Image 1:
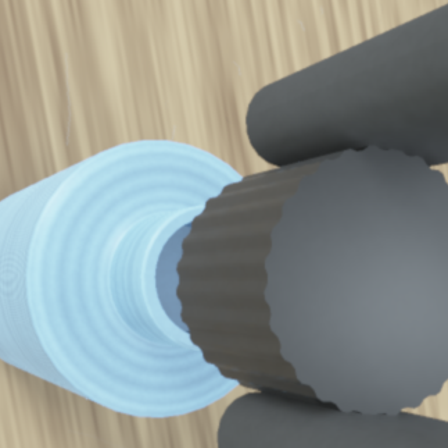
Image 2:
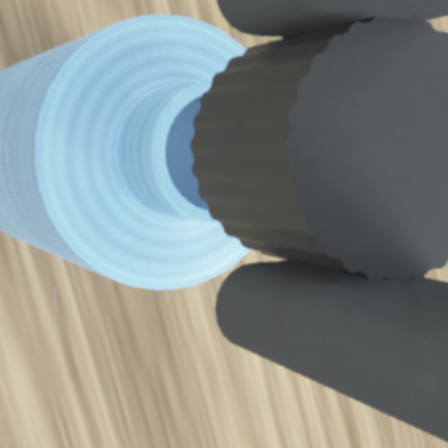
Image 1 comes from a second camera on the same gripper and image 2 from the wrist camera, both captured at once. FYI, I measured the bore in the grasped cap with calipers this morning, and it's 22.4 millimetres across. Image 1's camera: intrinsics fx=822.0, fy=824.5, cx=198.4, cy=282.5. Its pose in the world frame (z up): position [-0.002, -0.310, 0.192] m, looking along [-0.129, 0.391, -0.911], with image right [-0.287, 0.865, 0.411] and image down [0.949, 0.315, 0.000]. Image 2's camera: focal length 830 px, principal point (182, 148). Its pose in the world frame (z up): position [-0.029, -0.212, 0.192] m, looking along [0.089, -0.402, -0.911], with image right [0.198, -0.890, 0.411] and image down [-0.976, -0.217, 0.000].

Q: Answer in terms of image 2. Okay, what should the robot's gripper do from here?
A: It's lined up and straight, so slide it straight on.
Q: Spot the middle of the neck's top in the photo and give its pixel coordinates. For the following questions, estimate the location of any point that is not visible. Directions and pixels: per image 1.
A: (210, 278)
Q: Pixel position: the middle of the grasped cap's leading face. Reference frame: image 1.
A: (276, 281)
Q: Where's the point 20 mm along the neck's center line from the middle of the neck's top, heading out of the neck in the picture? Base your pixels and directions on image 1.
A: (282, 277)
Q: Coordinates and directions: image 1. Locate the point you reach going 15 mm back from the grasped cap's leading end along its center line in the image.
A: (348, 281)
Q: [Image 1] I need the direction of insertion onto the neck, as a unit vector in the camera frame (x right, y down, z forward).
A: [-0.41, 0.00, 0.91]
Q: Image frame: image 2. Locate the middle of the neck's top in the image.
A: (220, 152)
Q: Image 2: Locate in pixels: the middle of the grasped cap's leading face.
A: (288, 148)
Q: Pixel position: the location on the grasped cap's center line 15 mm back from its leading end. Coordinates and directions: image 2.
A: (364, 148)
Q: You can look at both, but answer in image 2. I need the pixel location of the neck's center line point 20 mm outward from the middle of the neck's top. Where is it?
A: (295, 152)
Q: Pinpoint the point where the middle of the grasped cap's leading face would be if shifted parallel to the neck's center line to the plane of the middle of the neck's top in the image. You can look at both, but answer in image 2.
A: (219, 148)
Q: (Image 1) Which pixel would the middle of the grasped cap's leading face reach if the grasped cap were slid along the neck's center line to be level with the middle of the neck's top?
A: (211, 282)
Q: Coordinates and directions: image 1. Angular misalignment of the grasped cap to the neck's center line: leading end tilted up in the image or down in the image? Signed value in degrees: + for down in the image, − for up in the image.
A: 0
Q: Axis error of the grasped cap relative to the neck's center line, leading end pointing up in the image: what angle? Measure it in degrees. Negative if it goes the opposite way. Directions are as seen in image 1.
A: 0
